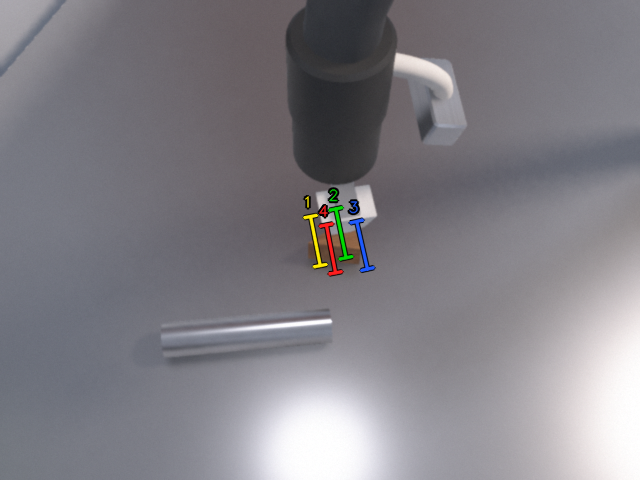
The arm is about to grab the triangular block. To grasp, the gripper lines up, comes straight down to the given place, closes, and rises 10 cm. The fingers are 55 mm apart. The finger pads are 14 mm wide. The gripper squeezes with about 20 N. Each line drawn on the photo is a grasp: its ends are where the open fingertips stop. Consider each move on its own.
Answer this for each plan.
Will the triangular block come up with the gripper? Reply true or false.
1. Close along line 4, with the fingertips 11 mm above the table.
true
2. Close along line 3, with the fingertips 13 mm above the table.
true
